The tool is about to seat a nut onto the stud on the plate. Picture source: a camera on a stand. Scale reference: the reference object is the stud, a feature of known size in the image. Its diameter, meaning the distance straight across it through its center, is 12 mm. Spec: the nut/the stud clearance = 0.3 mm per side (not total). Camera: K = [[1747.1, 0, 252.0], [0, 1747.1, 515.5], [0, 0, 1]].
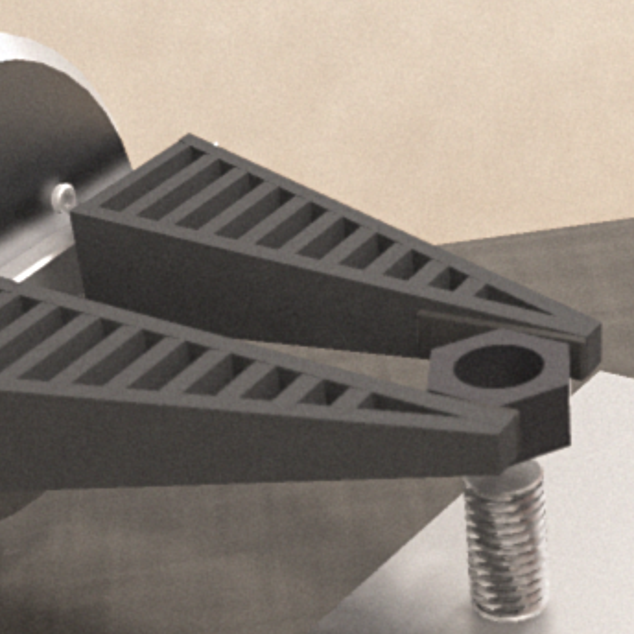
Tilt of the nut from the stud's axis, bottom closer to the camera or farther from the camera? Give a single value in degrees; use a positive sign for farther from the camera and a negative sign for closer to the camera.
+0.3
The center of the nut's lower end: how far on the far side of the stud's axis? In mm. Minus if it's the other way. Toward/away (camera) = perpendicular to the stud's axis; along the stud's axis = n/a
+0.2
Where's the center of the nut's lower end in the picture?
x=502, y=429
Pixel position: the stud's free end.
x=502, y=471
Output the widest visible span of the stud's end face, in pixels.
81
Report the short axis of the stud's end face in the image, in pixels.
42
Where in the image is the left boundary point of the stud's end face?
x=462, y=474
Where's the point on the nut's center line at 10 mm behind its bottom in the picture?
x=498, y=367
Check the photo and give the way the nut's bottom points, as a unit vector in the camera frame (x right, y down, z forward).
[0.13, 0.83, 0.55]
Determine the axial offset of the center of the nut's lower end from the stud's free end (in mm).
7.0
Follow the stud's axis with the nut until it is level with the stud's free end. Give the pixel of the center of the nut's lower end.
x=504, y=470
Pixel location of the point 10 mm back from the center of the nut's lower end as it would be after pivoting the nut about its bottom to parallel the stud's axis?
x=498, y=367
